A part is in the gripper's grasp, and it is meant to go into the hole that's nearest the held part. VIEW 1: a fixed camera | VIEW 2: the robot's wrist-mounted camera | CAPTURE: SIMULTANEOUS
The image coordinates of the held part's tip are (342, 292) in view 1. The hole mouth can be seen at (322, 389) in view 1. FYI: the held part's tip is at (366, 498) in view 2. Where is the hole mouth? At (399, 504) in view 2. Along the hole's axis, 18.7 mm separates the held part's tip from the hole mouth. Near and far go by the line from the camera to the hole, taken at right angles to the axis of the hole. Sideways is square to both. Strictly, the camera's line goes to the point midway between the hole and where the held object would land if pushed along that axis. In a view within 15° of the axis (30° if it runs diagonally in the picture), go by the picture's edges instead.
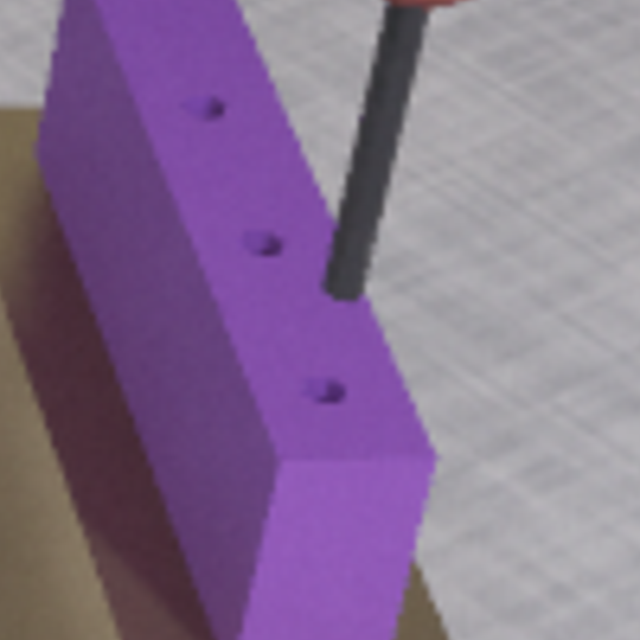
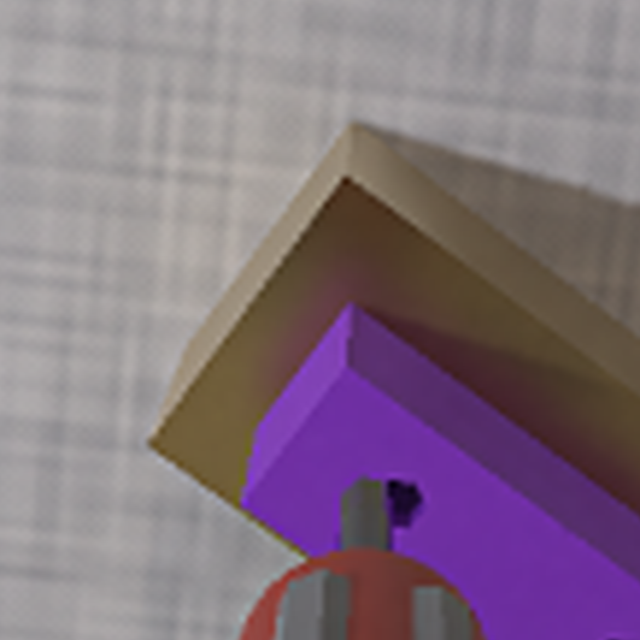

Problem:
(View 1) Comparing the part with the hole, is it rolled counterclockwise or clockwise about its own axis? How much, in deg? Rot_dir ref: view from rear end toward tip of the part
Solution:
Can't tell exactly from this view: probably between 32° clockwise and 2° clockwise. A closer look or another angle would help.
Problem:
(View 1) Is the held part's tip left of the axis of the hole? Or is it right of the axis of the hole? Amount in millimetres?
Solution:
left, 0.3 mm
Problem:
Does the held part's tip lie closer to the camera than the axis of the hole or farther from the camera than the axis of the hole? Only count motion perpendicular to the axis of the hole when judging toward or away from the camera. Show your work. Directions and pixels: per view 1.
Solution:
View 1: tip at (342, 292), hole at (322, 389)
View 2: tip at (366, 498), hole at (399, 504)
Let g be the gap along the axis, d the offset away from view 1's camera, and s the offset to the right in view 1
s ≈ -0.3 mm
In view 1 it looks 11.0 mm out along the axis: 0.8 g + 0.59 d = 11.0
In view 2 it looks -0.6 mm out along the axis: 0.28 g + 0.84 d + 0.47 s = -0.6
Solving: g = 18.8 mm, d = -6.8 mm
Final answer: closer
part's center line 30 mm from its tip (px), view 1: (393, 70)
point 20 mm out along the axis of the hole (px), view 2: (401, 565)
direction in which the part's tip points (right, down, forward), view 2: [0.01, -0.29, 0.96]
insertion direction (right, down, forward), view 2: [0.01, -0.29, 0.96]
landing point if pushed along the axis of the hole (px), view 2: (368, 447)
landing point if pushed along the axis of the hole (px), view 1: (311, 423)
